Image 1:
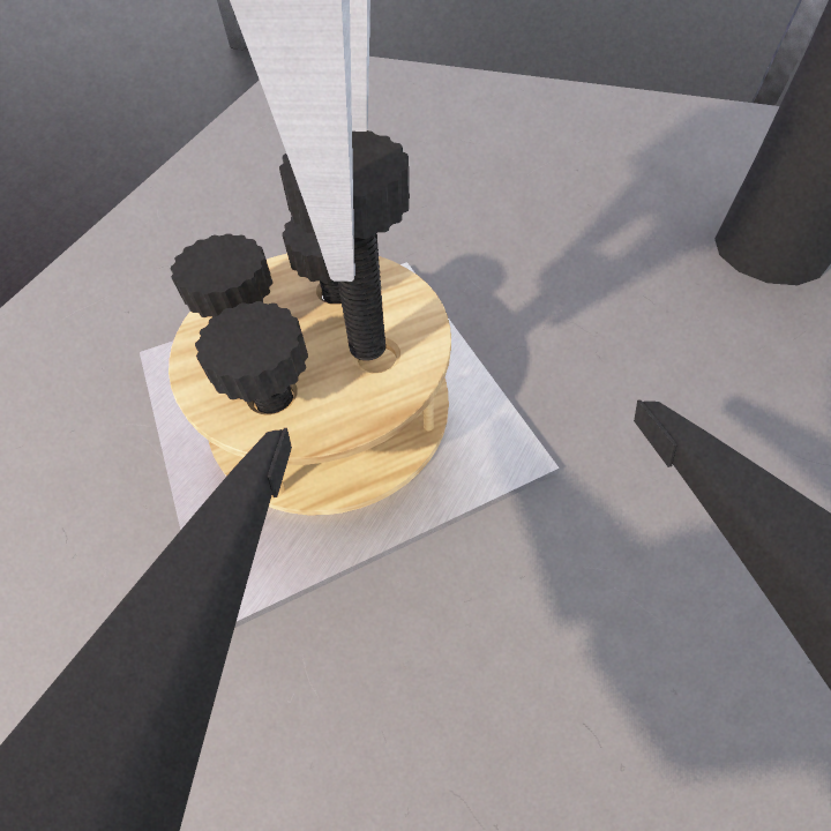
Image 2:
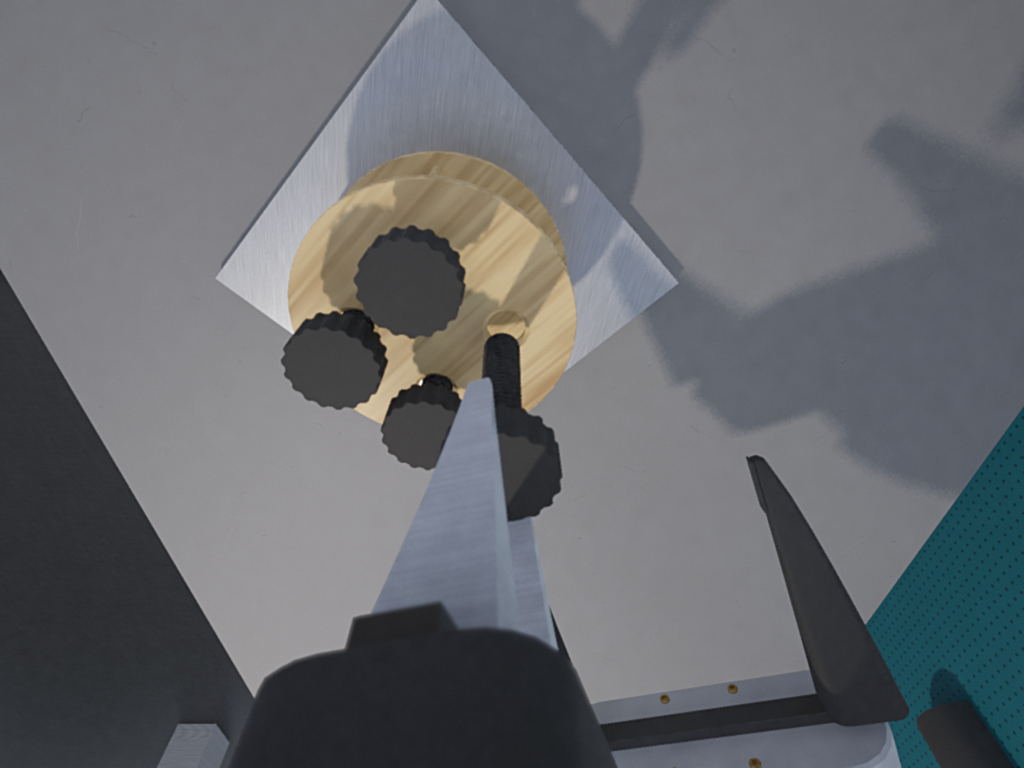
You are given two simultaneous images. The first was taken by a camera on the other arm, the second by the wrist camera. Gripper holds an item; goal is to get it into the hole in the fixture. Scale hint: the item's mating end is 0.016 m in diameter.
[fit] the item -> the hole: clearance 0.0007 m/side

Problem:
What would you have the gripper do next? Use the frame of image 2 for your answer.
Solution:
Move the item 1.5 mm to the right and 4.1 mm toward the viewer. Then push it straight in.

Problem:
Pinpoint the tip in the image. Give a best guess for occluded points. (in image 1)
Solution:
(367, 347)

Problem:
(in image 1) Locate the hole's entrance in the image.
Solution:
(376, 354)

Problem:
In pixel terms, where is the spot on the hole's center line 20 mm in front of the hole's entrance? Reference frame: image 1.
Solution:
(372, 322)

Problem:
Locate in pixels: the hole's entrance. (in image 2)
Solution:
(506, 330)

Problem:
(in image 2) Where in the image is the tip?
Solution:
(501, 347)

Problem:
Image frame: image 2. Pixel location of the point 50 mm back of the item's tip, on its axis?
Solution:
(500, 418)

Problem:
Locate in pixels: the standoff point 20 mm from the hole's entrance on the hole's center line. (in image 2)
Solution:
(505, 353)

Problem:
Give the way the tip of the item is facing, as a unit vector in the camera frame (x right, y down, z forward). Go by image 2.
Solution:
[-0.01, -0.56, 0.83]

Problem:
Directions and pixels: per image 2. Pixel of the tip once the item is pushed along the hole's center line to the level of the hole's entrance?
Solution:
(502, 338)

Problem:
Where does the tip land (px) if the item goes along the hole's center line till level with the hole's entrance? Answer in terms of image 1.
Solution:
(369, 360)
